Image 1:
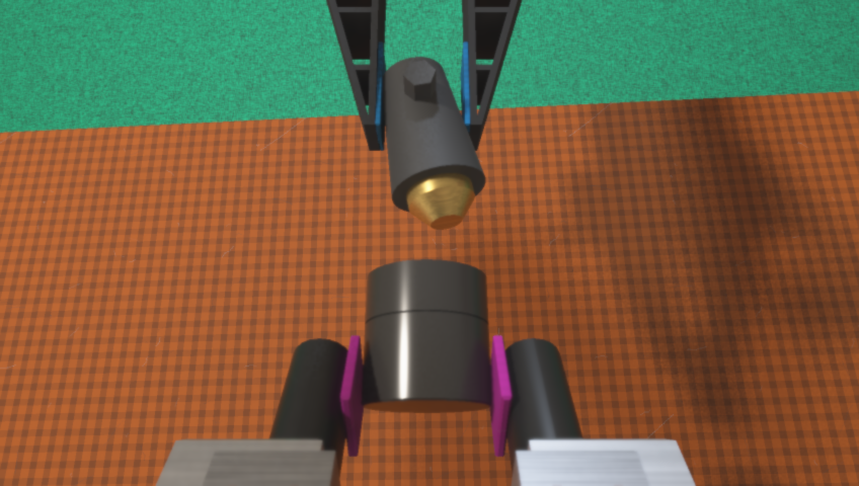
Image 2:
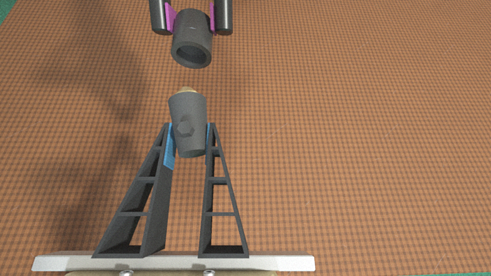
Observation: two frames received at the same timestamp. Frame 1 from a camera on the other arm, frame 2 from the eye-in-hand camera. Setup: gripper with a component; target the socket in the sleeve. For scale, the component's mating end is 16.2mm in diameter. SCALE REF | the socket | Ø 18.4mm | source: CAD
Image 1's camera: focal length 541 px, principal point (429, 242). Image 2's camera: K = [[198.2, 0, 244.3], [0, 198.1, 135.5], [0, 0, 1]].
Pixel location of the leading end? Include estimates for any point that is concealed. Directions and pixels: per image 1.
(446, 222)
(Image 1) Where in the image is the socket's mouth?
(426, 280)
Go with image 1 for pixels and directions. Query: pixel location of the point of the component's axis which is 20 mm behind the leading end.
(429, 151)
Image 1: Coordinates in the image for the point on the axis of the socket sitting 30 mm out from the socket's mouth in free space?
(427, 155)
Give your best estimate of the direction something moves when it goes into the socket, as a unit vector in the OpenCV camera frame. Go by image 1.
[0.00, 0.92, -0.38]
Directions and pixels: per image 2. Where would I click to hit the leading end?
(186, 89)
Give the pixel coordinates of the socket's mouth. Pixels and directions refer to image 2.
(191, 56)
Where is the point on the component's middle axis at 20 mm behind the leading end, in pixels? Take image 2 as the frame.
(189, 118)
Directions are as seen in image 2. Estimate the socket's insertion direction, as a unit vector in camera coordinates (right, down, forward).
[0.00, -0.95, 0.32]
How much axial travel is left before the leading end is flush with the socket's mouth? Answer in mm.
17.6 mm
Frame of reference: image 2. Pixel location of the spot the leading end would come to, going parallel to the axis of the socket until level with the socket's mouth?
(188, 66)
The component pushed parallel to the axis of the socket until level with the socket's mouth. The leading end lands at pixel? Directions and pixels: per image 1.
(447, 294)
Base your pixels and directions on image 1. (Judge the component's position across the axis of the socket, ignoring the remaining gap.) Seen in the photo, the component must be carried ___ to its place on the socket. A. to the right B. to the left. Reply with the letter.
B
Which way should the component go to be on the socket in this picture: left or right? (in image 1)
left
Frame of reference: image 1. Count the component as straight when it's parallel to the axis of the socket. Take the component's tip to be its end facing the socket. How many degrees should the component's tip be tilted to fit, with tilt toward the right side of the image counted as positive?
-11°
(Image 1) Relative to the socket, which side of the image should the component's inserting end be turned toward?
Left
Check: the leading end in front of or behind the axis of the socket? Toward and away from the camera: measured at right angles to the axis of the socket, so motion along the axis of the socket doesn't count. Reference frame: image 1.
behind
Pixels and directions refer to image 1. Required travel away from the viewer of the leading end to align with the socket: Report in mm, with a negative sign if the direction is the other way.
-9.9
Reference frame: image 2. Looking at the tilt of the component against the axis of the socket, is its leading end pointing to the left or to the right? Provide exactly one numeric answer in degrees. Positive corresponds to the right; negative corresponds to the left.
-11
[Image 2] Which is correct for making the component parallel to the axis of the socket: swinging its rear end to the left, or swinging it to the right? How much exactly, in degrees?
left, 11 degrees
